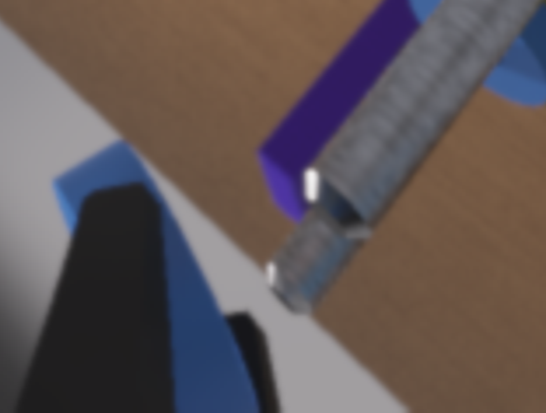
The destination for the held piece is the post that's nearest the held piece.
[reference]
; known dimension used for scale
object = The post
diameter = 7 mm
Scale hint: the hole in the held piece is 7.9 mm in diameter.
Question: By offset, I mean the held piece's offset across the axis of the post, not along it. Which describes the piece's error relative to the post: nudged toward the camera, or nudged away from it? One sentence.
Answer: It's nudged toward the camera.
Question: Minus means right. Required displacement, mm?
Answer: -6 mm
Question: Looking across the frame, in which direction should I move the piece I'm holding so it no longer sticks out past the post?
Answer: To the right.
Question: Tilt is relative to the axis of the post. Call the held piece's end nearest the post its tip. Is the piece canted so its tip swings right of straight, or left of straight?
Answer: Right
